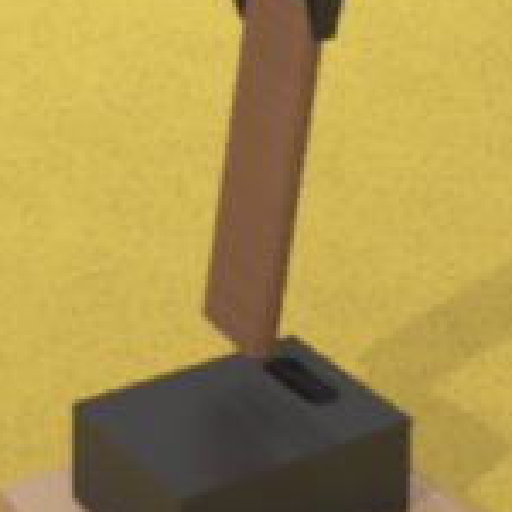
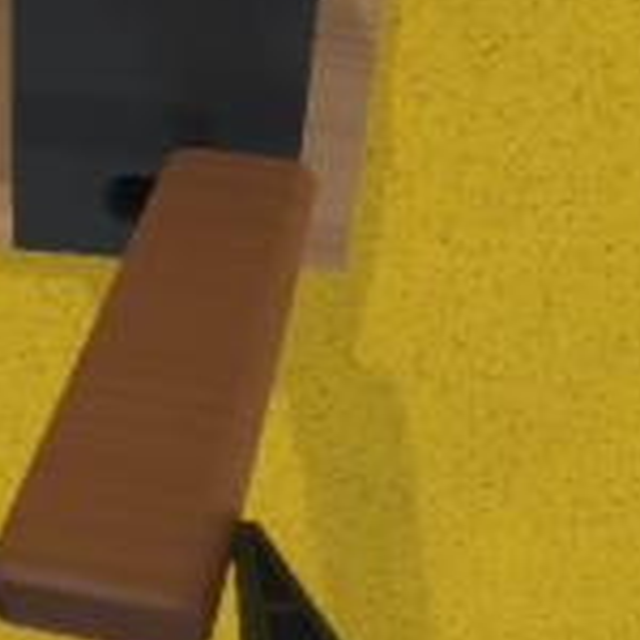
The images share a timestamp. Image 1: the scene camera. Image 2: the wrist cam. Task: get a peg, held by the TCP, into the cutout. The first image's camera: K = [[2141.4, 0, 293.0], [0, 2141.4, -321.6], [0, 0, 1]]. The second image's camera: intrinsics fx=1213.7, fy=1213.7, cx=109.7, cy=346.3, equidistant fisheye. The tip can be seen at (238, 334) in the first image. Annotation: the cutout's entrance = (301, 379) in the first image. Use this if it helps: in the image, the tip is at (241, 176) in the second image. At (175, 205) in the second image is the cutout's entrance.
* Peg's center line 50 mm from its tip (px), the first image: (261, 176)
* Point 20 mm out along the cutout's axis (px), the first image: (303, 313)
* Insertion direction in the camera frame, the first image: [-0.02, 0.98, 0.17]
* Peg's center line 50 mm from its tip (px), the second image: (189, 330)
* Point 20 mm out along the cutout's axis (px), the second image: (169, 255)
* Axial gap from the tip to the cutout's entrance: 0.0122 m
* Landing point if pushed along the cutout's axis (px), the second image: (242, 148)
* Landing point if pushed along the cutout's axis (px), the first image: (237, 374)
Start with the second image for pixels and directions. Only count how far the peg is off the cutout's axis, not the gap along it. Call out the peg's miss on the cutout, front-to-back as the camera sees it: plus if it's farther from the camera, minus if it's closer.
-13.8 mm
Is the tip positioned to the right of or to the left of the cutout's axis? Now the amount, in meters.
Right, 0.0122 m
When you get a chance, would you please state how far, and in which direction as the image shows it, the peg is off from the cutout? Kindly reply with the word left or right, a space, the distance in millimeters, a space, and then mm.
right 12.2 mm
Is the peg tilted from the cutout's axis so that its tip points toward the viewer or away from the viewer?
Toward
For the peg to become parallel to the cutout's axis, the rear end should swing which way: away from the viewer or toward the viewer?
Toward
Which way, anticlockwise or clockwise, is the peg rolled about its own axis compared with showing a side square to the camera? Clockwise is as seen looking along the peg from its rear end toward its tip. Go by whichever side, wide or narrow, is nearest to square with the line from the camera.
Anticlockwise
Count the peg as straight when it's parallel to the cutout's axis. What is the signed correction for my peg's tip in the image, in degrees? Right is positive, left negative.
-8°
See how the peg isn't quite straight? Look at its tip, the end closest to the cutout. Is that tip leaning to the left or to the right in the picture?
Right
